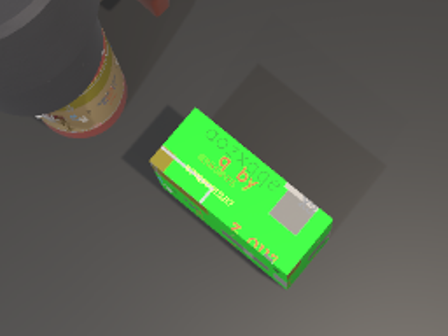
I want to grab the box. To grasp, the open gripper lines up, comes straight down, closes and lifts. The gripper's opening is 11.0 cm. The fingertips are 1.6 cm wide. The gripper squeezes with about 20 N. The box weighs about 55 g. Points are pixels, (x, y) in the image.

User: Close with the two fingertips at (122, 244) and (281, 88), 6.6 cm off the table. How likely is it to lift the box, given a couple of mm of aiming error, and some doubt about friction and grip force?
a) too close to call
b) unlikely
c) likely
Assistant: c
